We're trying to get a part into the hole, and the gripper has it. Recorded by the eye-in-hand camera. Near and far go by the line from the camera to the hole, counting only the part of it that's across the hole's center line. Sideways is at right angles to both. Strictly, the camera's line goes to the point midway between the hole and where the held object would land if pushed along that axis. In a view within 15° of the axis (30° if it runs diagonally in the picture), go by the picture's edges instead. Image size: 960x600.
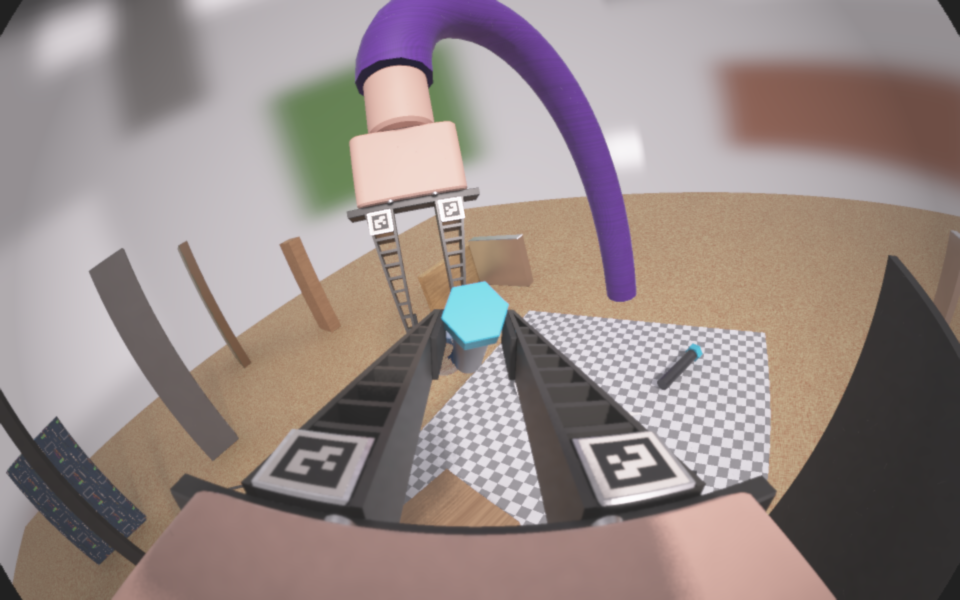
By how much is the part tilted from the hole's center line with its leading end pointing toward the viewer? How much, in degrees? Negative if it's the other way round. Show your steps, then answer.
Leading end at [467, 359]
50 mm back along its center line: [470, 341]
If it were straight, that would be at [480, 381]
The difference has a component of 38.3 px toward the viewer
At about 1.74 px/mm, that's 38.3 / 1.74 = 22.0 mm
Its tail end leans asin(22.0 / 50) = 26° that way, so its leading end points away from the viewer
So: -26
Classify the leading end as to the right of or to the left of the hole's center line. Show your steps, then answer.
Leading end at [467, 359], hole at [444, 356]
Gap along the axis ≈ 5.4 mm
Pushed straight in, it lands at [466, 357]
Its miss has a component of 20.0 px to the right
Scale that way ≈ 1.42 px/mm
Offset = 20.0 / 1.42 = 14.1 mm
So: right
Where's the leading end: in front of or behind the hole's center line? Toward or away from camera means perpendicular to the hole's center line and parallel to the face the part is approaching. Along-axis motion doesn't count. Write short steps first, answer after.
Leading end at [467, 359], hole at [444, 356]
Gap along the axis ≈ 5.4 mm
Pushed straight in, it lands at [466, 357]
Its miss has a component of 10.1 px away from the viewer
Scale that way ≈ 1.37 px/mm
Offset = 10.1 / 1.37 = 7.4 mm
So: behind
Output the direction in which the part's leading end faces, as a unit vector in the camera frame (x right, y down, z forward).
[-0.07, 0.37, 0.93]
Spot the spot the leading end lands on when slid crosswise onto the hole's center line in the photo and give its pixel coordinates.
[444, 358]
